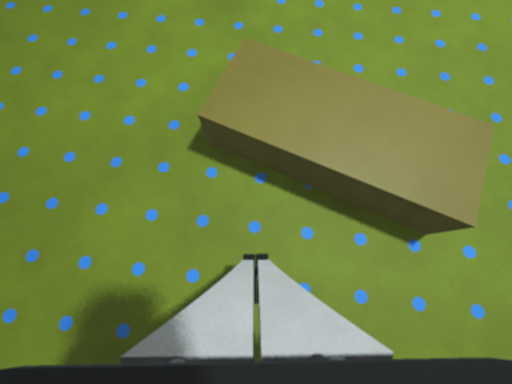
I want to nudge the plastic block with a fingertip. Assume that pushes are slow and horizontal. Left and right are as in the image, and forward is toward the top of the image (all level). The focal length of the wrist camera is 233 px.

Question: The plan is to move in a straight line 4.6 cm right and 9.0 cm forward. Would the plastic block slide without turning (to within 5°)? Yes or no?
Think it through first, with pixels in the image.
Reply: The push goes from (255, 260) to (329, 110).
In the image, it goes mostly up.
The center of mass is at (334, 135). Projected to the push's height, it's at (340, 127).
The push's line passes left of the center of mass.
Pushing up, left of the center of mass, turns it clockwise.
Answer: No

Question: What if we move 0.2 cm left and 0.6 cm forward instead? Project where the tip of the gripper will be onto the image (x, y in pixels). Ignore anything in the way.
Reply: (251, 248)

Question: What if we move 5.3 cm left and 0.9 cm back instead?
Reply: (150, 279)

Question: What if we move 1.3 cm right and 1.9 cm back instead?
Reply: (282, 300)

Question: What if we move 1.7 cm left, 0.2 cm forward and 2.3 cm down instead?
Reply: (227, 257)
